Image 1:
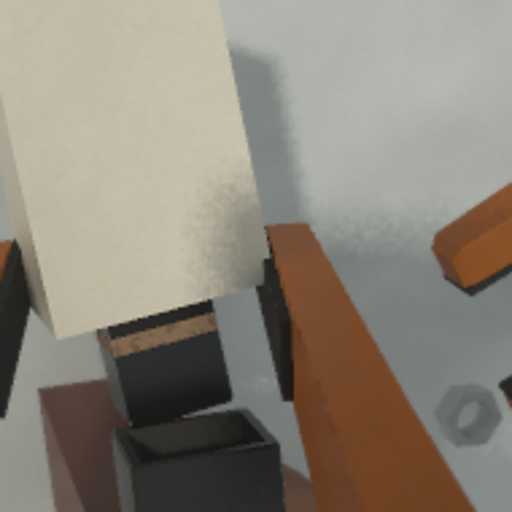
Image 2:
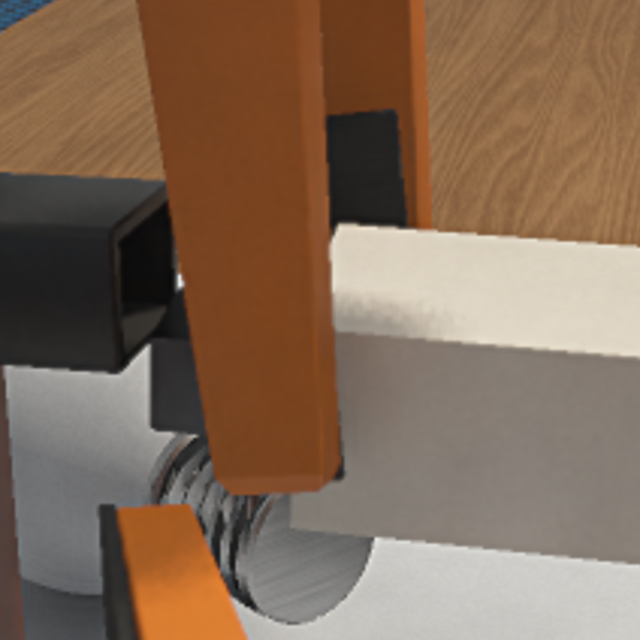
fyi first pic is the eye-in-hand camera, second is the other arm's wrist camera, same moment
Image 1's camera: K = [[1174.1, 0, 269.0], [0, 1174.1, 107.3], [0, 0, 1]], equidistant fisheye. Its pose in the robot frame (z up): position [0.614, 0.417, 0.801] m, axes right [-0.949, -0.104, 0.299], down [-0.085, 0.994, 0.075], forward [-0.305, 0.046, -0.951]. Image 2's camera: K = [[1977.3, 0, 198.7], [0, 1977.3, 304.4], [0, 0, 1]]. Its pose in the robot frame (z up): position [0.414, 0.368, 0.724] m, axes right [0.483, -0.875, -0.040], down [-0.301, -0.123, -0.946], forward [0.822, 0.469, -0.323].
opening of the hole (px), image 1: [192, 436]
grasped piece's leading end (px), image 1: [173, 406]
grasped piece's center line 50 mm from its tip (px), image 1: [92, 38]
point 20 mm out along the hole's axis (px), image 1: [177, 285]
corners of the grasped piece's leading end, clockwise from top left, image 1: [118, 411], [210, 385], [231, 401], [134, 430]
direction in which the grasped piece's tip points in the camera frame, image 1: [0.20, 0.98, 0.08]
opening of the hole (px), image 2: [148, 274]
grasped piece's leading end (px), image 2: [164, 355]
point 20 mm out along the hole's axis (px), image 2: [341, 286]
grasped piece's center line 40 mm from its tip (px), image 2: [561, 391]
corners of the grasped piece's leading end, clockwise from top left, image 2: [178, 288], [178, 372], [149, 426], [149, 338]
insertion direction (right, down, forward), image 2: [-0.95, -0.06, 0.30]
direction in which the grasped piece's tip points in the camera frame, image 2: [-0.98, -0.08, 0.19]
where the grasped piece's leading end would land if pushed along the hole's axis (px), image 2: [153, 355]
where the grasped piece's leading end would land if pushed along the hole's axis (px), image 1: [174, 414]

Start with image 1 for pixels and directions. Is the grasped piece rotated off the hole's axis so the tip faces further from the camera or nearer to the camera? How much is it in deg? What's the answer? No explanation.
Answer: nearer, 2°

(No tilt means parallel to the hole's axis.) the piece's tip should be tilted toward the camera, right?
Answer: no

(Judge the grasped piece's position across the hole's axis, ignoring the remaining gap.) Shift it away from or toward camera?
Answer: Toward

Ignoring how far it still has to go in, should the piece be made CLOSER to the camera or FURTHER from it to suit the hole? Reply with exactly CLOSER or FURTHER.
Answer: CLOSER

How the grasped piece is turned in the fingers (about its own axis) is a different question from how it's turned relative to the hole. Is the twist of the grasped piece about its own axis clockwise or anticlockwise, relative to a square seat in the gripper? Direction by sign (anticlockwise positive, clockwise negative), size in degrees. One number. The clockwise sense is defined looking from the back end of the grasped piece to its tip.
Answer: 15

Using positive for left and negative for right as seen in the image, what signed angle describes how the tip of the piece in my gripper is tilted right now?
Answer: -7°

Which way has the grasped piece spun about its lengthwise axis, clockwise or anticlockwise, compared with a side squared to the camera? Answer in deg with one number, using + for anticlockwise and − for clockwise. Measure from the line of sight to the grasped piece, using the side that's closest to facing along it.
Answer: 11

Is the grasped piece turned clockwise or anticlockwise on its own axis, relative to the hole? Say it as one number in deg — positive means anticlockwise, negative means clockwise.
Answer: 3

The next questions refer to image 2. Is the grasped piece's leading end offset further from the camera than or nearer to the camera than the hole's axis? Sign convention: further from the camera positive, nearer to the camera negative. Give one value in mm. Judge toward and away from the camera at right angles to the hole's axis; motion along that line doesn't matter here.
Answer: 3.4
